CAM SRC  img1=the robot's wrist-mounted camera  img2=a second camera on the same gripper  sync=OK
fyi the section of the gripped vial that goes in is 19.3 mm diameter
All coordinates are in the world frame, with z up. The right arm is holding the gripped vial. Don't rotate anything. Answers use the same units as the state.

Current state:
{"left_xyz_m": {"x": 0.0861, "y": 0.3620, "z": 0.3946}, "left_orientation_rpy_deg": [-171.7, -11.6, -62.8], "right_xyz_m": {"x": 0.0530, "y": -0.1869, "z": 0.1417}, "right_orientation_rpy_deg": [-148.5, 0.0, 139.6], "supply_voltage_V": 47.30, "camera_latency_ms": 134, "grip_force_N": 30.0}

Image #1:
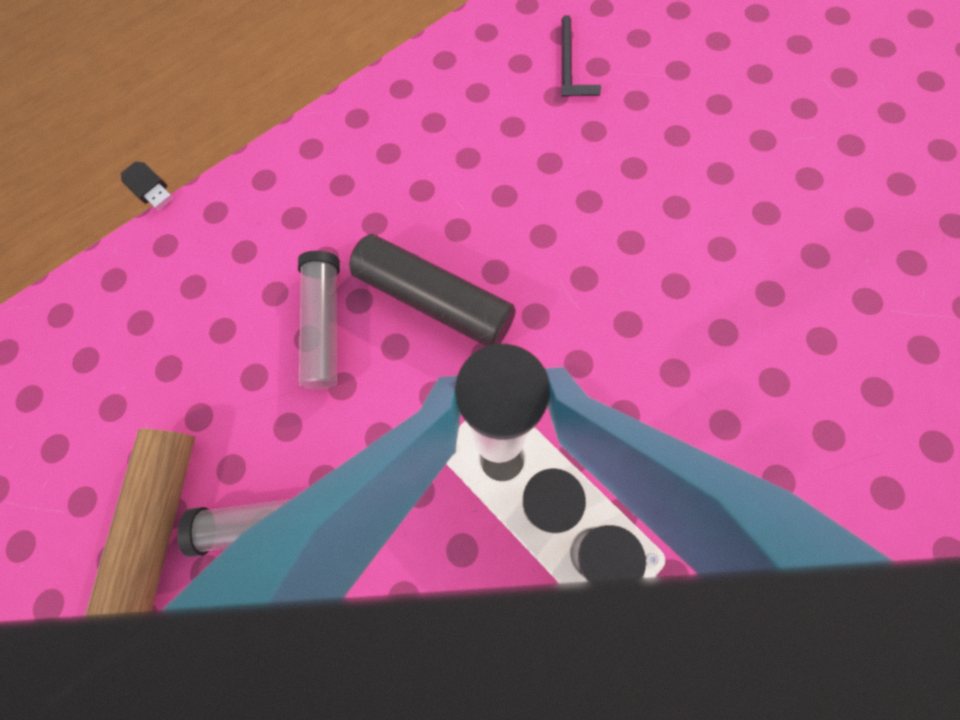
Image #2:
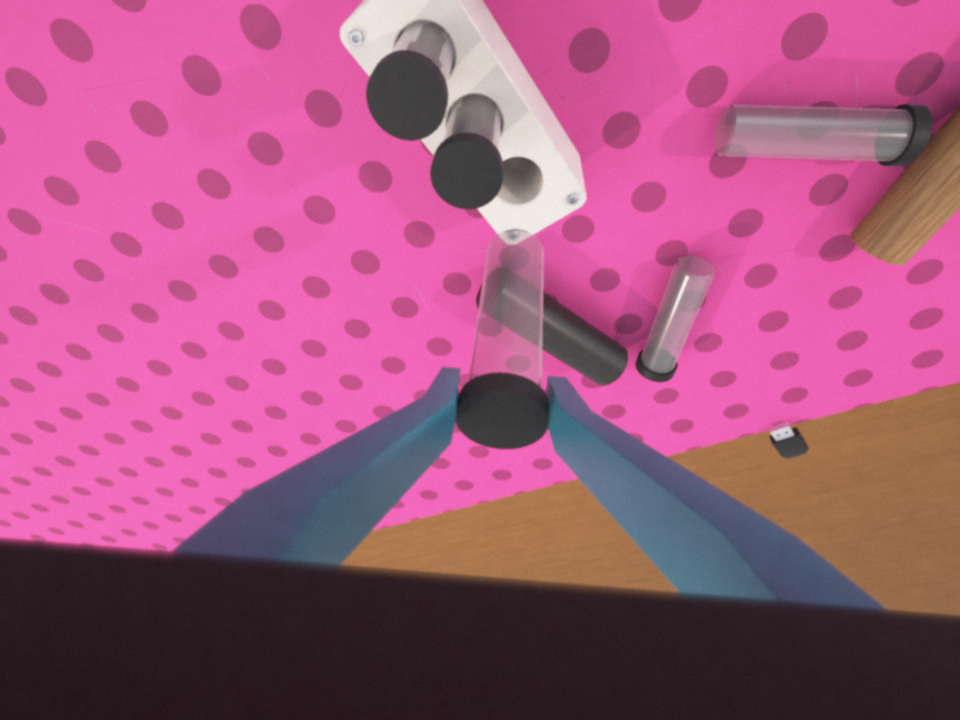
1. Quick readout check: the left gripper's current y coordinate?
0.3620
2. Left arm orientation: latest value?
[-171.7, -11.6, -62.8]
